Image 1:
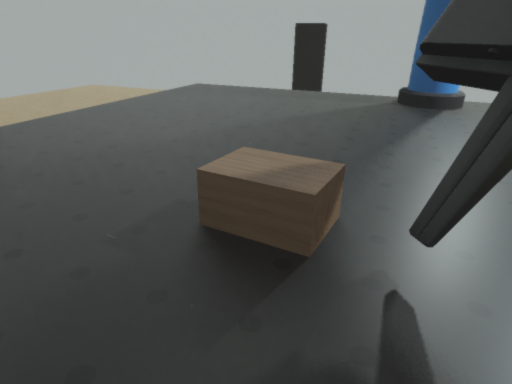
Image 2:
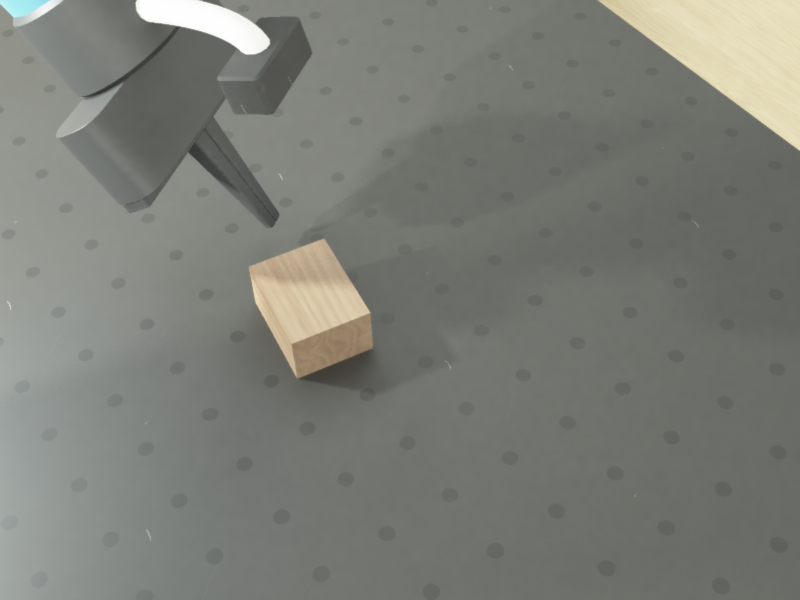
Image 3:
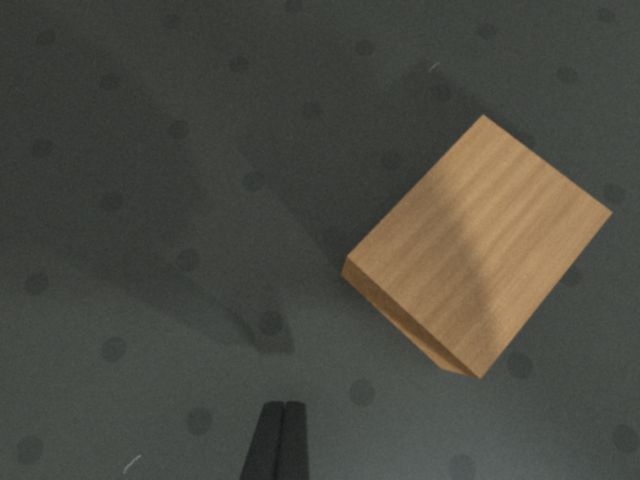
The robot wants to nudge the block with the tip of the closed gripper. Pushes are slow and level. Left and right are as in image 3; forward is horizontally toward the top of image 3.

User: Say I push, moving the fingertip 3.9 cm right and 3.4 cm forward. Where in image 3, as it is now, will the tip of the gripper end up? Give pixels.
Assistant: (413, 288)

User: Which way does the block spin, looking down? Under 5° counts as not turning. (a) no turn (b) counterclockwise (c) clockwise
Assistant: a
